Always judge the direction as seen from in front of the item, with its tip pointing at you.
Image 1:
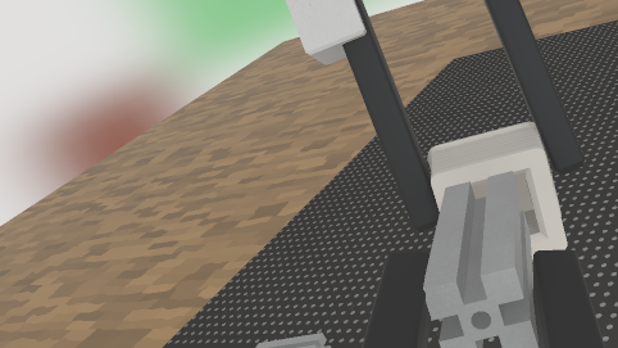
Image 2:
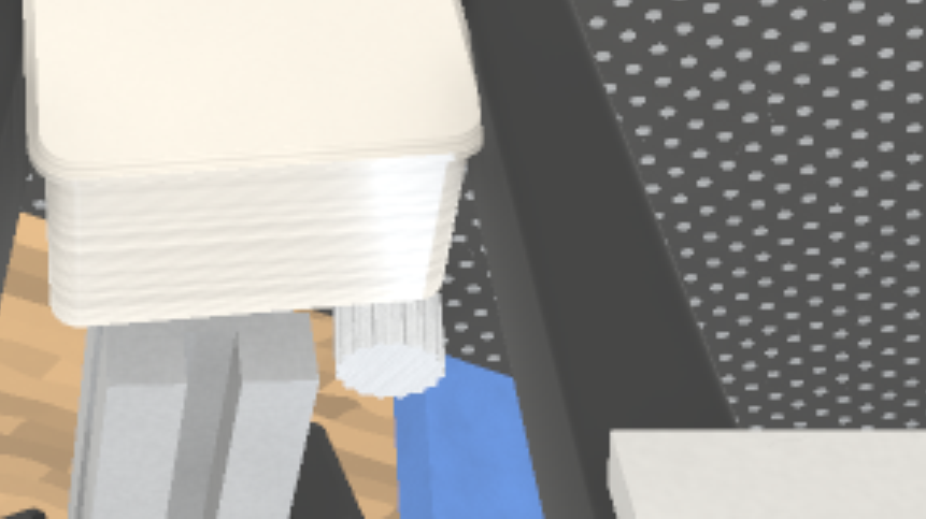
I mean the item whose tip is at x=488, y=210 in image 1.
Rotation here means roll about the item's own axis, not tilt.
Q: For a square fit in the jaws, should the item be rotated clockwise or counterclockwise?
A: counterclockwise
